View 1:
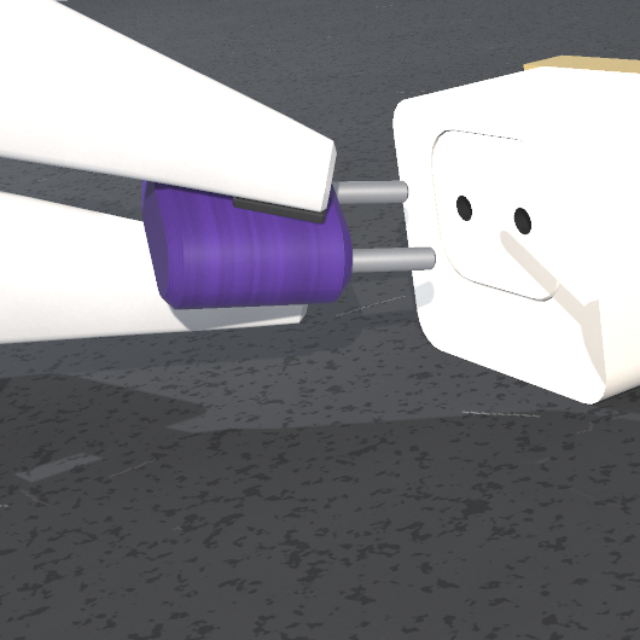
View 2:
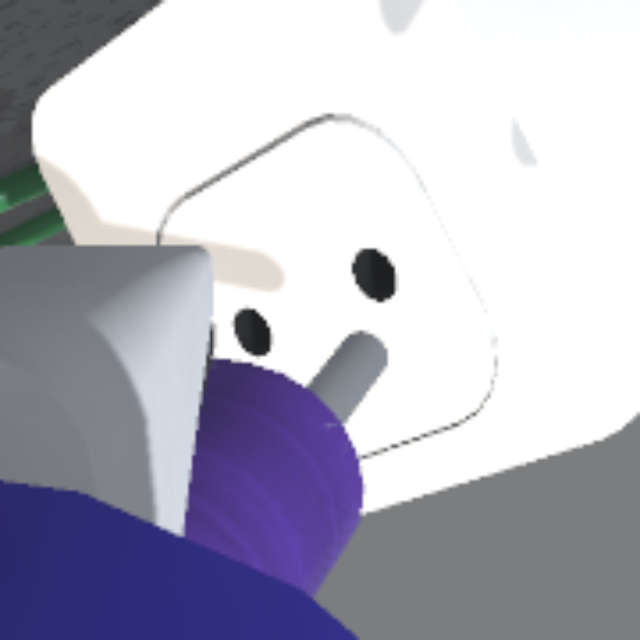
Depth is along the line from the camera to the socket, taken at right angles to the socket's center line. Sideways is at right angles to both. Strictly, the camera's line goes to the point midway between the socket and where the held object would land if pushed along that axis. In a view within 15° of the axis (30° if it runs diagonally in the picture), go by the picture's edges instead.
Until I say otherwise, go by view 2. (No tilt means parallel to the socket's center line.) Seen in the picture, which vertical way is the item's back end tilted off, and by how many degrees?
Down, 11°
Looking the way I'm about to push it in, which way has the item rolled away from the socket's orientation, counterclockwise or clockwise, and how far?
Clockwise, 33°.
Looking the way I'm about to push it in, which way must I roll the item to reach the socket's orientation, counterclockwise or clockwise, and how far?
Counterclockwise, 33°.
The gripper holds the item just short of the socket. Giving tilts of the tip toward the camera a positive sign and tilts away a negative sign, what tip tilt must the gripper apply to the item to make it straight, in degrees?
+13°
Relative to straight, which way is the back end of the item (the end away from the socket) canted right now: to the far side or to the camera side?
Camera side
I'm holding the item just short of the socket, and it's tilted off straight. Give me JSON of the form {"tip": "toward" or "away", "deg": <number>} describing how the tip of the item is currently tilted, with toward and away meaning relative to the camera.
{"tip": "away", "deg": 13}
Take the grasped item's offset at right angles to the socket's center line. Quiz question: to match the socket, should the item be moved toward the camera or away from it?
Away from it
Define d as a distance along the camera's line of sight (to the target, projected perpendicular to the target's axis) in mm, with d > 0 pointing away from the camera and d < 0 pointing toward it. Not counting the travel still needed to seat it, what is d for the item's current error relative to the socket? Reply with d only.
-6.5
